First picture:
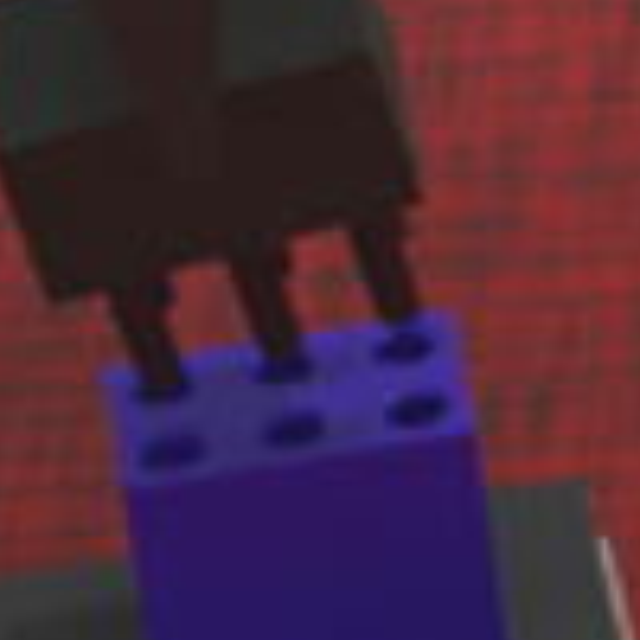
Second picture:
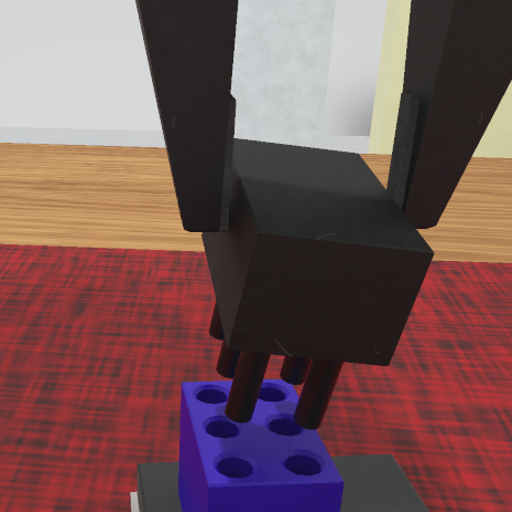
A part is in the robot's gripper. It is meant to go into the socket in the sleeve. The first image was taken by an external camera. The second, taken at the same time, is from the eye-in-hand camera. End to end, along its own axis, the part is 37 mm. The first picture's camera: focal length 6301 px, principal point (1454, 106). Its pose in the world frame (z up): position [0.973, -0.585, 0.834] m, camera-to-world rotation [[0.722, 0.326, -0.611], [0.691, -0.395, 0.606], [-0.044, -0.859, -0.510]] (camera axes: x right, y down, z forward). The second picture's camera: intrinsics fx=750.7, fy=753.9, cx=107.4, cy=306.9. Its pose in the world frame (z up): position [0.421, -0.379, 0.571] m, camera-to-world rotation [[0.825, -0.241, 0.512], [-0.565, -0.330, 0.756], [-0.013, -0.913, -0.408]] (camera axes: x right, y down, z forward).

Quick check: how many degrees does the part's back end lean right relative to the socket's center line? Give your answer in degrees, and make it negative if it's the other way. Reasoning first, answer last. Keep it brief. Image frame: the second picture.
Lower end at (260, 373)
30 mm back along its center line: (303, 228)
If it were straight, that would be at (273, 216)
The difference has a component of 31.0 px right
At about 6.2 px/mm, that's 31.0 / 6.2 = 5.0 mm
Its back end leans asin(5.0 / 30) = 10° that way, so its lower end points left
Answer: +10
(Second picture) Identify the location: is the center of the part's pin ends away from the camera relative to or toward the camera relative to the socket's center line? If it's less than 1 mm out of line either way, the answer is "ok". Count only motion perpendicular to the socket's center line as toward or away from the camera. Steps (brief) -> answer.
The second picture: lower end at (260, 373), socket at (254, 425)
The first picture: lower end at (276, 306), socket at (288, 395)
Let g be the gap along the axis, d the offset away from the second picture's camera, and s the offset to the right in the second picture
s ≈ 0.5 mm
In the second picture it looks 9.5 mm out along the axis: 0.84 g + 0.54 d = 9.5
In the first picture it looks 0.3 mm across the axis (right is positive): 0.97 d - 0.26 s = 0.3
Solving: g = 11.0 mm, d = 0.4 mm
Answer: ok
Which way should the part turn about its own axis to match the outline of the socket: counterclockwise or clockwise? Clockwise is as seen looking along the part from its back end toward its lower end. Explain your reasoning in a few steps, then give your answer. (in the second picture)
Across its lower end, its midline runs from (219, 369) to (301, 377)
Matched to the socket, that would run from (220, 370) to (300, 377)
So it's rolled about 2° clockwise
Answer: Counterclockwise
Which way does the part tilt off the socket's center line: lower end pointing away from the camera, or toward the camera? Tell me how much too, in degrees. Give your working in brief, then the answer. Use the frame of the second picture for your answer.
If it were straight, the part would be seen about 61° from end-on
It's seen about 55° from end-on
Its back end leans 61 - 55 = 6° toward the camera, so its lower end points away from the camera
Answer: Away, 6 degrees
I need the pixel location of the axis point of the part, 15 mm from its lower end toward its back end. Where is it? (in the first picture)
(234, 194)
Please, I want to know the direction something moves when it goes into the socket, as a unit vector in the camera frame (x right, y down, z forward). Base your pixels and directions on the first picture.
[0.04, 0.86, 0.51]
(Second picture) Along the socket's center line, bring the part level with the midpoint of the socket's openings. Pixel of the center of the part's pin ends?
(256, 424)
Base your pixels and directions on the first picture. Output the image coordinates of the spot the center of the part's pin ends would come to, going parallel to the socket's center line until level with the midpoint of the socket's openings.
(292, 398)
